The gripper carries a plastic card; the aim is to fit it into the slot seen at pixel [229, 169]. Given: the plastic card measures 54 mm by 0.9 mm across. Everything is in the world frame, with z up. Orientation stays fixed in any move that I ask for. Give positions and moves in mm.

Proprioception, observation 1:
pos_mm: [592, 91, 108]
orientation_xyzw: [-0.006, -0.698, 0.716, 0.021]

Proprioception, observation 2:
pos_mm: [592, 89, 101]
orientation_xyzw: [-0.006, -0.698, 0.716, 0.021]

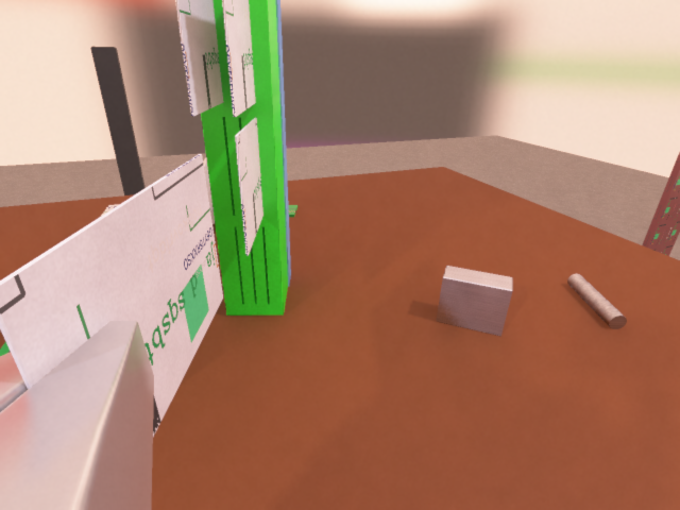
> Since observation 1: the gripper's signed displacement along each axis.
[0, -2, -7]
